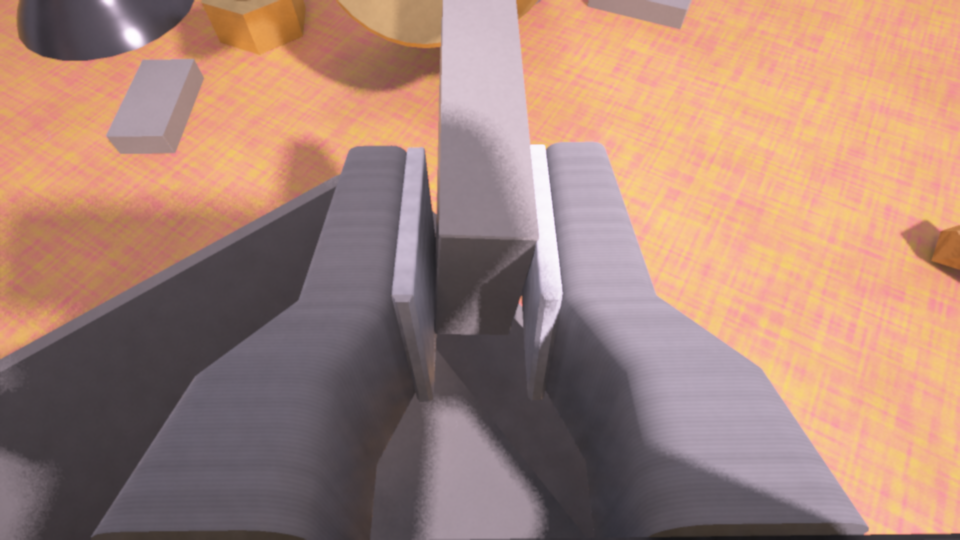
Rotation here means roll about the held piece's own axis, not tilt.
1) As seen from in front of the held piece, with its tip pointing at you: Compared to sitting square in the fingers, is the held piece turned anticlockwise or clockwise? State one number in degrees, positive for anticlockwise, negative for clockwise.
6
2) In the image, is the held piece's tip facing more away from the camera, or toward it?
Away
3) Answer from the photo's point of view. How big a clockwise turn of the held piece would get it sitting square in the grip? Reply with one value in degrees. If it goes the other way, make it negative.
-6
